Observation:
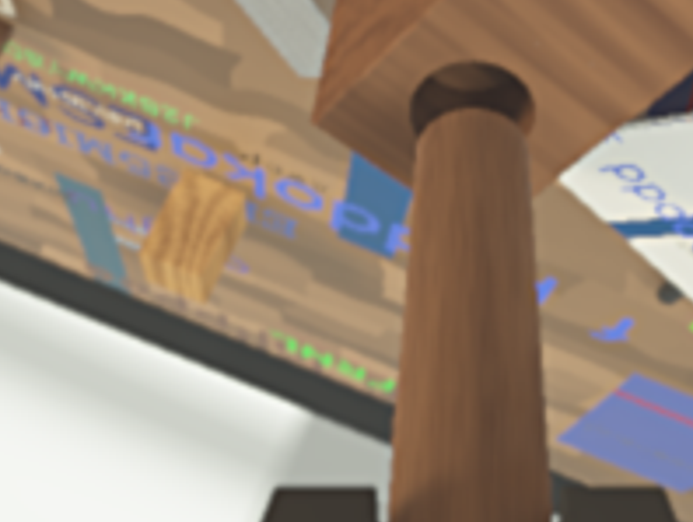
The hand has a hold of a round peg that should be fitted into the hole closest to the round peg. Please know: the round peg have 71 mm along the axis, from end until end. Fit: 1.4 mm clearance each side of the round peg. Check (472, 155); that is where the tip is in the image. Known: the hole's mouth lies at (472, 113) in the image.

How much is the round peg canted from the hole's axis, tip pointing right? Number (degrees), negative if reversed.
0

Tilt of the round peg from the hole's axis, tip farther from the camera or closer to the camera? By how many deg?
farther, 2°

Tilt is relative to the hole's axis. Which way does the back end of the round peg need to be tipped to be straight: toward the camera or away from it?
The back end needs to be tipped away from the camera.

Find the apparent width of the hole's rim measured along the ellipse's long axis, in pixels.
127 px

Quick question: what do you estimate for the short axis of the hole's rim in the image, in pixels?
102 px

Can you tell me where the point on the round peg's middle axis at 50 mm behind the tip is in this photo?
(469, 490)

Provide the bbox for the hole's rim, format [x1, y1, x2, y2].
[408, 60, 535, 162]

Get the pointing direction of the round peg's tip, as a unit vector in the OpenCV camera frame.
[0.01, -0.51, 0.86]

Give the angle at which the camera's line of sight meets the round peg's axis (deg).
37°

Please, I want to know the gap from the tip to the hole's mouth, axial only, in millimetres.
9.2 mm
